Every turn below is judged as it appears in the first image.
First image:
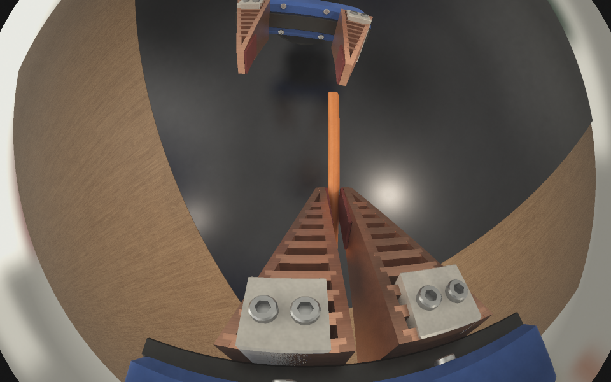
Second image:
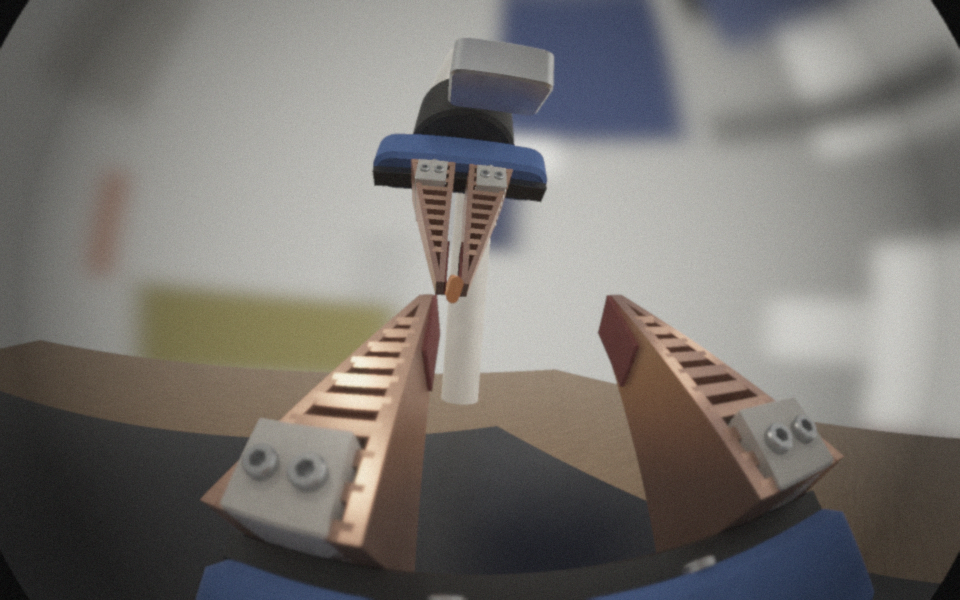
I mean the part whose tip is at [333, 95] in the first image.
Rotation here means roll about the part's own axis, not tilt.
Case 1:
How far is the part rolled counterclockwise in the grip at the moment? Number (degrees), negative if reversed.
14

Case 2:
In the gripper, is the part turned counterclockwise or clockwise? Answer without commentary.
counterclockwise
